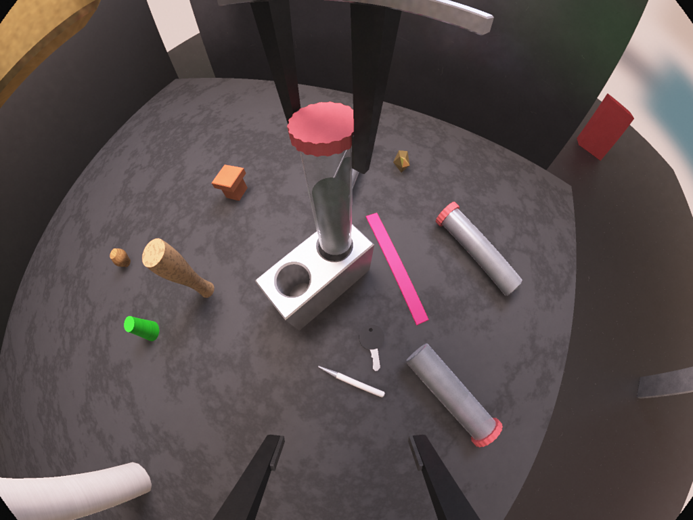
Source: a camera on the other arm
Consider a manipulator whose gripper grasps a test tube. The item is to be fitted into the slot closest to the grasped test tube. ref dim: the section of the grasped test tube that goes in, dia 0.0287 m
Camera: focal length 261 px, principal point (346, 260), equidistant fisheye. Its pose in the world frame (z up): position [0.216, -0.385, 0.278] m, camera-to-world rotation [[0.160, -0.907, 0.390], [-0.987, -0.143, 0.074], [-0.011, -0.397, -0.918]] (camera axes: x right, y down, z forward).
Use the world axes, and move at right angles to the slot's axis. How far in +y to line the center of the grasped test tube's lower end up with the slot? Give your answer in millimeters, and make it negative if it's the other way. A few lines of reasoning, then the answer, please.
Move right ≈ -1.3 mm, along [0.28, -0.96, 0.00]
Move away from the camera ≈ -0.7 mm, along [0.96, 0.28, 0.00]
y: -1.3 × -0.96 + -0.7 × 0.28 = 1.1 mm
Answer: 1.1
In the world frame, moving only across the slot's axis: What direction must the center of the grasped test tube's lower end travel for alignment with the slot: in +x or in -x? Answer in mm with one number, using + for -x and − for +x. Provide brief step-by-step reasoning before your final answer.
Move right ≈ -1.3 mm, along [0.28, -0.96, 0.00]
Move away from the camera ≈ -0.7 mm, along [0.96, 0.28, 0.00]
x: -1.3 × 0.28 + -0.7 × 0.96 = -1.0 mm
Answer: 1.0
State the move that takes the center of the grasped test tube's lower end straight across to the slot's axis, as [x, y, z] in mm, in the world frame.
[-1.1, 1.1, 0.0]
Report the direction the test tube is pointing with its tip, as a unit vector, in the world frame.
[0.00, 0.00, -1.00]
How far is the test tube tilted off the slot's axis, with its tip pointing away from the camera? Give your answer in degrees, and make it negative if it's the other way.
0
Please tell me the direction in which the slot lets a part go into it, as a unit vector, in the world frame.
[0.00, 0.00, -1.00]
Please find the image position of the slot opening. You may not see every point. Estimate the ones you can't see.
(334, 245)
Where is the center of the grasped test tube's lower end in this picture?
(335, 240)
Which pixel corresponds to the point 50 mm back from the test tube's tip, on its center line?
(332, 208)
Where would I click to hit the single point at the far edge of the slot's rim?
(332, 230)
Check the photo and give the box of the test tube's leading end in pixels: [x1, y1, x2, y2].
[321, 228, 349, 253]
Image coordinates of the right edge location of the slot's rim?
(351, 243)
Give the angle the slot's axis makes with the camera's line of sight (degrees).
27°
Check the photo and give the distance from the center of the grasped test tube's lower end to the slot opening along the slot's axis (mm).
6.6 mm
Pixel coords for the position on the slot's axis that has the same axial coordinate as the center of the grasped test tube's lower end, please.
(334, 241)
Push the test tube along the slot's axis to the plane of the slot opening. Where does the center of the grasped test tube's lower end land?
(335, 244)
